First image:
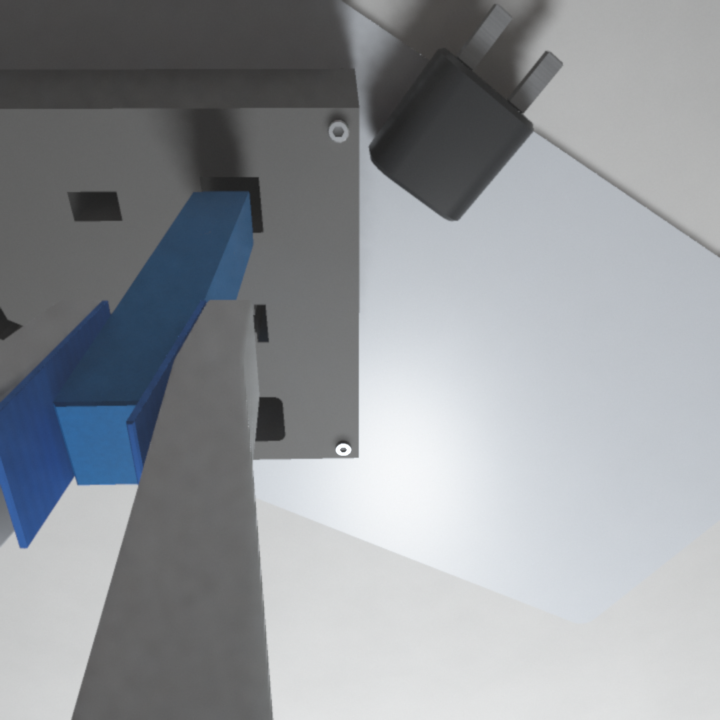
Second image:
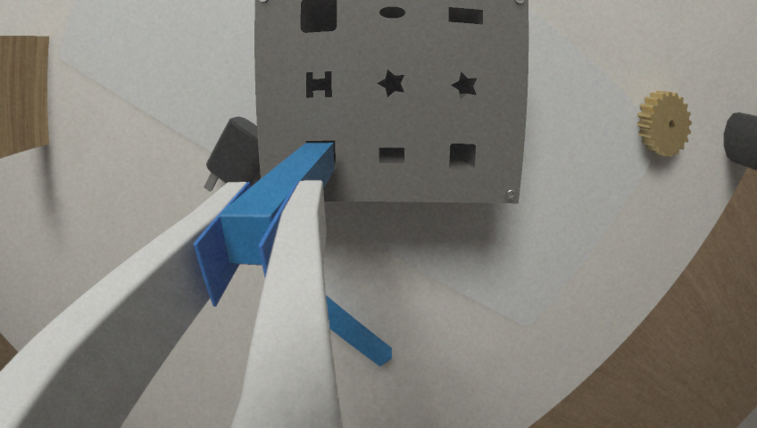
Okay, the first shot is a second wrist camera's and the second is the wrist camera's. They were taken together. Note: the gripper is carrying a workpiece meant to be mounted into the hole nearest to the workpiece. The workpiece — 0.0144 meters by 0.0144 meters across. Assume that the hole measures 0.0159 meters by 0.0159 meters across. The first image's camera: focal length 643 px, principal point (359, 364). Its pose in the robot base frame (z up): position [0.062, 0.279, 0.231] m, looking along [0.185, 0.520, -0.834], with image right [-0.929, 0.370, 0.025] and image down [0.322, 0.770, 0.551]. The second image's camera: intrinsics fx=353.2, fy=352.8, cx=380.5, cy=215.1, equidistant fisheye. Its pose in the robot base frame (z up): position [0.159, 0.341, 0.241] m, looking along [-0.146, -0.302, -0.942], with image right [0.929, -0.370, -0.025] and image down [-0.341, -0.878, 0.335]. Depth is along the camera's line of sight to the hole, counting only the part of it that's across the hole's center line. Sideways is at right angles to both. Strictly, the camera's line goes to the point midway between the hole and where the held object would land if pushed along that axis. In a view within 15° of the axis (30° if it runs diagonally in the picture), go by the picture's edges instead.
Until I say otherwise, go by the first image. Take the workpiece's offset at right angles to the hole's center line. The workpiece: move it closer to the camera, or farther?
Closer
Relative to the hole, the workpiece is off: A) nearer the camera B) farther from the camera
B
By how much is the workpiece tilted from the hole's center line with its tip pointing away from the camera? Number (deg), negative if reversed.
2
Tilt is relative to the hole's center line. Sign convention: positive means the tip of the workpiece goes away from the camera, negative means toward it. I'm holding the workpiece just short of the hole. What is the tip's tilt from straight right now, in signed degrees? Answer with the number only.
2
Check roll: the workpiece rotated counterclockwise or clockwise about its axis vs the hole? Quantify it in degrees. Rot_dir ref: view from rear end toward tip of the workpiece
0 degrees
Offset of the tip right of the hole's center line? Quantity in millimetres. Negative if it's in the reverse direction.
-0.7
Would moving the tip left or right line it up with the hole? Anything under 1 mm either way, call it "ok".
ok
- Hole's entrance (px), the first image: (232, 205)
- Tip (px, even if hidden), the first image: (224, 218)
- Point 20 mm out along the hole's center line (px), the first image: (221, 233)
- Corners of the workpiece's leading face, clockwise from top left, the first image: (195, 193), (247, 192), (252, 241), (202, 242)
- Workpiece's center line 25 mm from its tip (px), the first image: (208, 252)
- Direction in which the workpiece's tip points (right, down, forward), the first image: [-0.03, -0.52, 0.86]
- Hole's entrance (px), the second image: (320, 155)
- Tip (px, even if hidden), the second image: (320, 156)
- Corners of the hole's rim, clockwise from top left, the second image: (305, 141), (335, 140), (335, 169), (306, 170)
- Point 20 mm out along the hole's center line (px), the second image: (312, 162)
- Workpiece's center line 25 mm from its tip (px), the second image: (309, 168)
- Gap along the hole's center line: 7.7 mm
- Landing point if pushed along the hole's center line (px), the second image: (322, 154)
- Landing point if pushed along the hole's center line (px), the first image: (228, 208)
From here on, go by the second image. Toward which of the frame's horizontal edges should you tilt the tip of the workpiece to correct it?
Toward the bottom edge
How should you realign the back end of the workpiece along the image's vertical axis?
Tilt it up
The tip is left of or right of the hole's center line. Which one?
Right
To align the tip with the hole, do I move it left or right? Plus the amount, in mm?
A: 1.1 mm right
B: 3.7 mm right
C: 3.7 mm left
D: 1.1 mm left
D
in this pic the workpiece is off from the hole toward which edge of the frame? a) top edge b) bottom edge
a
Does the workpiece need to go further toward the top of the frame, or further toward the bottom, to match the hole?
Further toward the bottom
